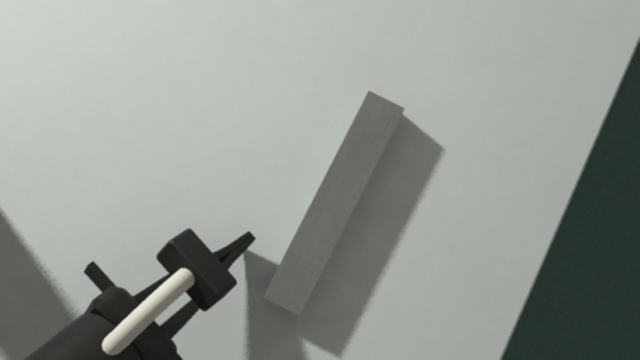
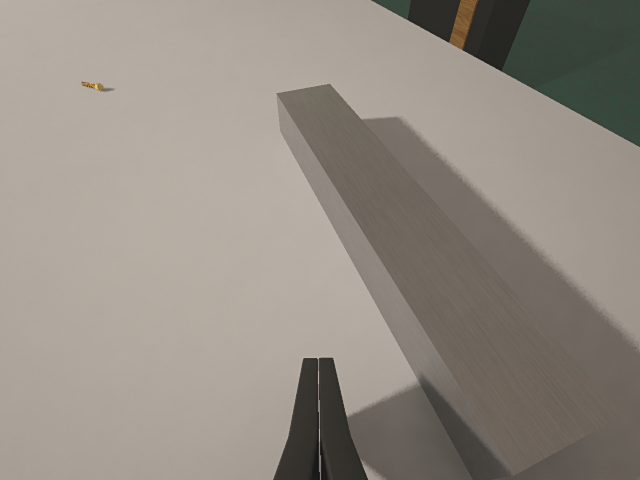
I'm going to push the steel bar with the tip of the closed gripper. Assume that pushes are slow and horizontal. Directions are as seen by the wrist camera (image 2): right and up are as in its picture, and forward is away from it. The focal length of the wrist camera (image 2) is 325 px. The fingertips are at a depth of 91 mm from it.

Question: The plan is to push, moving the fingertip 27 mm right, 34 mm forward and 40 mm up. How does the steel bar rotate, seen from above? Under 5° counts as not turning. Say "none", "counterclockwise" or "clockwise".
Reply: counterclockwise
